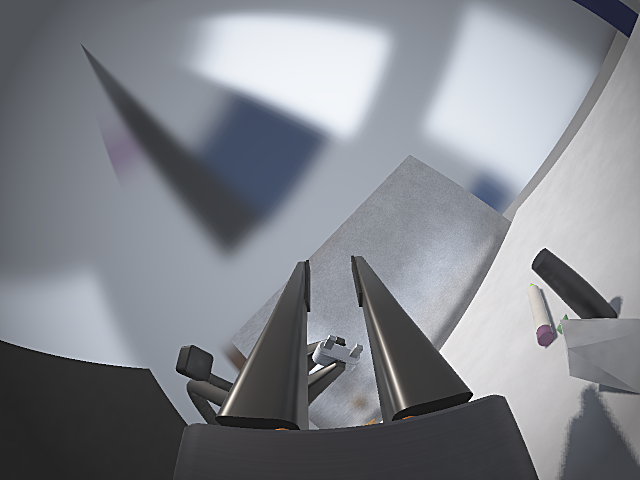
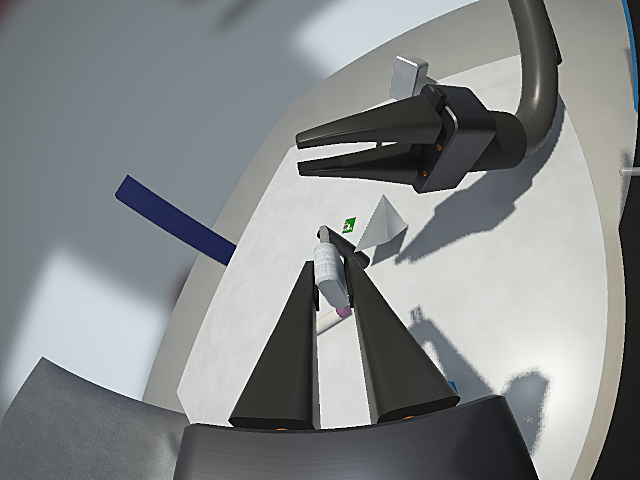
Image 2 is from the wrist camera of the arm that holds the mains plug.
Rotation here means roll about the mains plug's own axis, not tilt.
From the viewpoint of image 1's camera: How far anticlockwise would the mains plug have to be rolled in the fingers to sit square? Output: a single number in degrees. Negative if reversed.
13
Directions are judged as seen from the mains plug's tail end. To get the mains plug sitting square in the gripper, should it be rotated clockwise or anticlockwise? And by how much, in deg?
Clockwise, 13°
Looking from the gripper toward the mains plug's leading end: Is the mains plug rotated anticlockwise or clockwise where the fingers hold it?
Anticlockwise
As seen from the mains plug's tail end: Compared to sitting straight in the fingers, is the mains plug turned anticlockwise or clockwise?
Anticlockwise
